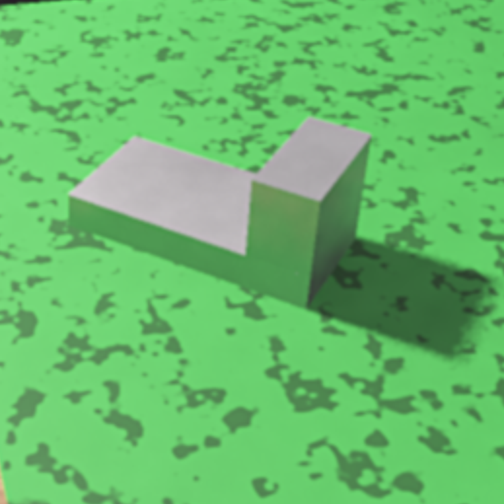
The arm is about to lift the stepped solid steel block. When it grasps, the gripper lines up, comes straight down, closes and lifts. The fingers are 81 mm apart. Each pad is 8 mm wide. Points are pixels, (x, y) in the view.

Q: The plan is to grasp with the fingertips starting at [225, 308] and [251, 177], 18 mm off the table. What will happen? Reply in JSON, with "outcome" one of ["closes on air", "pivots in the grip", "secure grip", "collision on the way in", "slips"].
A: {"outcome": "slips"}
